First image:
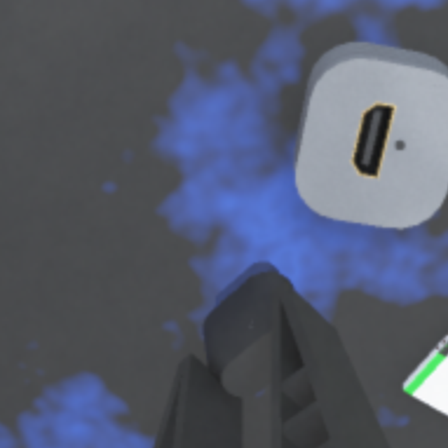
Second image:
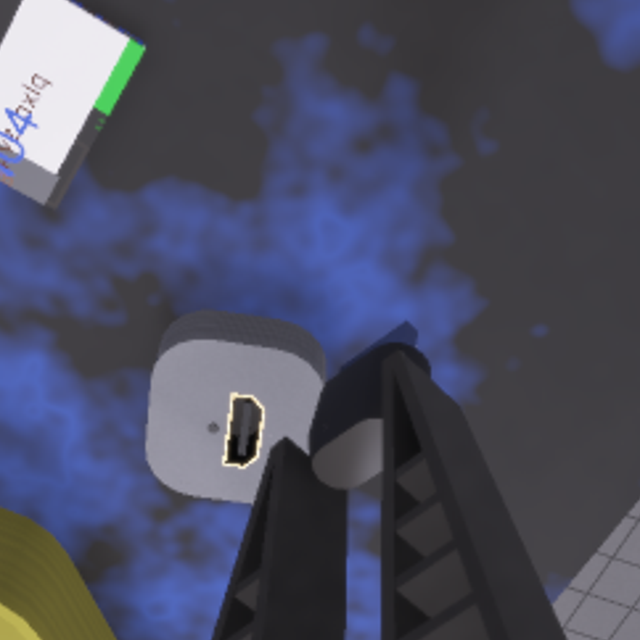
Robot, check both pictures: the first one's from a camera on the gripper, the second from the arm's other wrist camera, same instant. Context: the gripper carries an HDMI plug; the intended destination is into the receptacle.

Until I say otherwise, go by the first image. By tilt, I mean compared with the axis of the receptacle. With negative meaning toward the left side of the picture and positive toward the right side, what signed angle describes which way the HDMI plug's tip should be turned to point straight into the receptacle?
+7.5°
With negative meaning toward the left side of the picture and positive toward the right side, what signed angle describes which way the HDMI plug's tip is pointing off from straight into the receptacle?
-7.5°
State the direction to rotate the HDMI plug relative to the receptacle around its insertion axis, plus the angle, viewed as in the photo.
counterclockwise, 37.9°
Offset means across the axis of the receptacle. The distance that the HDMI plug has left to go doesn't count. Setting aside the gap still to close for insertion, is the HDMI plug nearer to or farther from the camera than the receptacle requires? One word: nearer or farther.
farther
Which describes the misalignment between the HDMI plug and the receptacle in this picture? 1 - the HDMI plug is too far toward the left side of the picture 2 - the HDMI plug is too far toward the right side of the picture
1
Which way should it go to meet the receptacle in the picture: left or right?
Right
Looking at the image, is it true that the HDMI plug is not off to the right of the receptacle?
Yes
